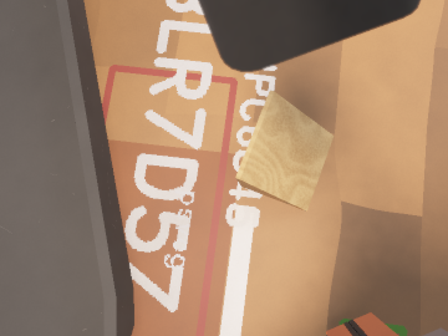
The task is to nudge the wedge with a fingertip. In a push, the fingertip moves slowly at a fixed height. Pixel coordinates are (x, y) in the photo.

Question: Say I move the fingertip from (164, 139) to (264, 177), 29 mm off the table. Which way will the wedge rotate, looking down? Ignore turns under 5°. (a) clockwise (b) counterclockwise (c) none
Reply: b
